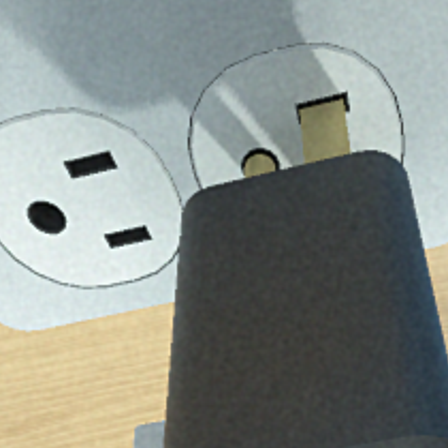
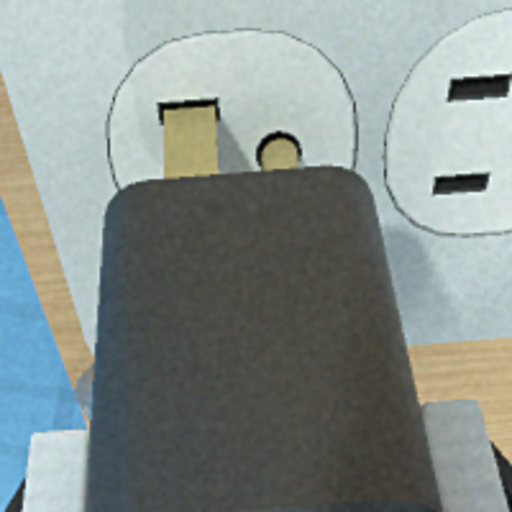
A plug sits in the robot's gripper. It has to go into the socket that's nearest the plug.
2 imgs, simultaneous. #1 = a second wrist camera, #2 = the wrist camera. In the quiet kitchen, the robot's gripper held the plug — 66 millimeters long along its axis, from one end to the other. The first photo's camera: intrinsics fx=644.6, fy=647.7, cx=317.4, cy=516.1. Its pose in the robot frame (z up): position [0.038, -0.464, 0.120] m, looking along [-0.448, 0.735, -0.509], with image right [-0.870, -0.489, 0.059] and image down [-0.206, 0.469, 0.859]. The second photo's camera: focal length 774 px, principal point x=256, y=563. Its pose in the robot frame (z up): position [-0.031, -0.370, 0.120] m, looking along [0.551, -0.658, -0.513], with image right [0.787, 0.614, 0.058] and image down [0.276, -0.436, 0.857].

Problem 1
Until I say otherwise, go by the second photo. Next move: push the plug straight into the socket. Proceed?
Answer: Yes. It's lined up and straight, so slide it straight in.
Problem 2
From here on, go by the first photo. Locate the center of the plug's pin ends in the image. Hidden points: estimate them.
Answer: x=297, y=159
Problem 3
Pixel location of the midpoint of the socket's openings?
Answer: x=297, y=158
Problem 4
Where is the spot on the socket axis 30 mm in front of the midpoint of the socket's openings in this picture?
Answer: x=307, y=293
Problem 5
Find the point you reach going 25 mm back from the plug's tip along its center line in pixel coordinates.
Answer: x=305, y=267
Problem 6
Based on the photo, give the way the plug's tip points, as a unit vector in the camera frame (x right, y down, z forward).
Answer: [-0.06, -0.86, 0.51]
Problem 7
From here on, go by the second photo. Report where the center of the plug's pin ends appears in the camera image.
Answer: x=234, y=158
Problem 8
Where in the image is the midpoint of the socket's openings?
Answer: x=233, y=157
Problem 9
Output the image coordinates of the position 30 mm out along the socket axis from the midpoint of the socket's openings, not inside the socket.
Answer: x=245, y=316
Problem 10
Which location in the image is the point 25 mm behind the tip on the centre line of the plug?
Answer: x=244, y=287
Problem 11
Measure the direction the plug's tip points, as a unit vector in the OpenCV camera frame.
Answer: [-0.06, -0.86, 0.51]
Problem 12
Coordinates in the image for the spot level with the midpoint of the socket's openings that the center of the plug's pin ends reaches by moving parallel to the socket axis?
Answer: x=234, y=157
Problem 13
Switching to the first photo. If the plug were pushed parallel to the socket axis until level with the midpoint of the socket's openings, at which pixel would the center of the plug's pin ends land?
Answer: x=297, y=158
